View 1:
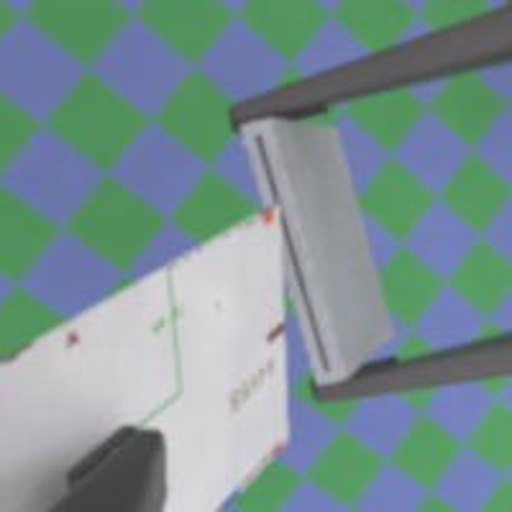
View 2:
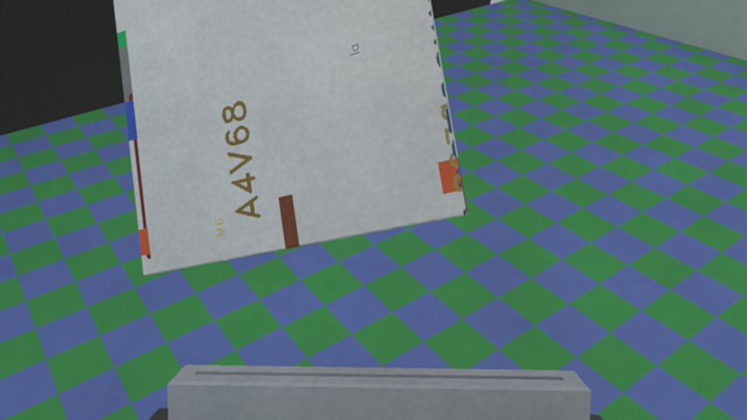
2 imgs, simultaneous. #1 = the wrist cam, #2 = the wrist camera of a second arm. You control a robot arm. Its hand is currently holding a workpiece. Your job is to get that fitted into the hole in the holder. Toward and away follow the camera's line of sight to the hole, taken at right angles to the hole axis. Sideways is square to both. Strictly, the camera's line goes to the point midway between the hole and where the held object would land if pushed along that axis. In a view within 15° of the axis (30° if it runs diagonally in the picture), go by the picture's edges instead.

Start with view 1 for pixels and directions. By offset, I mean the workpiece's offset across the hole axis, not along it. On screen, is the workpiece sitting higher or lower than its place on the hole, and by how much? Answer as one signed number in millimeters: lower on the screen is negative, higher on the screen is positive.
-13.0 mm
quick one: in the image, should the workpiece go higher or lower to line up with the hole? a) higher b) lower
a
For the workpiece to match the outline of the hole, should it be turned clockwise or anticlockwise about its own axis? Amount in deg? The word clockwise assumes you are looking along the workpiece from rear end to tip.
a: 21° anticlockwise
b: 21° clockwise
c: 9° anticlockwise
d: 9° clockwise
a
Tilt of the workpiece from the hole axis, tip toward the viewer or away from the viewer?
toward
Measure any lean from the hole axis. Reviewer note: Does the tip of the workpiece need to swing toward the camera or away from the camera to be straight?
The tip needs to swing 14° away from the camera.
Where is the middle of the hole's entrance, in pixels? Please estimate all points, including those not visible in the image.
x=293, y=256
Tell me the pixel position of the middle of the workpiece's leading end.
x=282, y=328
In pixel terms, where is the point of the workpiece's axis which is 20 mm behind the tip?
x=236, y=367
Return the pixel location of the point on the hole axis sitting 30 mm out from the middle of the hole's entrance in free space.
x=248, y=271
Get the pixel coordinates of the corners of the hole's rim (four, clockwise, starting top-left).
x=256, y=140, x=262, y=139, x=329, y=366, x=323, y=367
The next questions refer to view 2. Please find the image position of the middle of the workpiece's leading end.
x=288, y=248
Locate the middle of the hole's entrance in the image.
x=378, y=375
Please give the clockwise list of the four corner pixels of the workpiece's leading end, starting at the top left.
x=150, y=274, x=456, y=216, x=458, y=216, x=154, y=274
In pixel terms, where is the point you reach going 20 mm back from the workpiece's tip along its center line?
x=270, y=117
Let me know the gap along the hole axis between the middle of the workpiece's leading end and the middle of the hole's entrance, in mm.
18.8 mm
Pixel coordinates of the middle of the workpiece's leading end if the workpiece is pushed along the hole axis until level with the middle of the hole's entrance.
x=289, y=372
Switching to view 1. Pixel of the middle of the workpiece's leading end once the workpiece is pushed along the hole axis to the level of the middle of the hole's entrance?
x=307, y=314
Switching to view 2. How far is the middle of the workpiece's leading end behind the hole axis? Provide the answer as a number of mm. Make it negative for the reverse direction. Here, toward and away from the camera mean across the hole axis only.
1.8
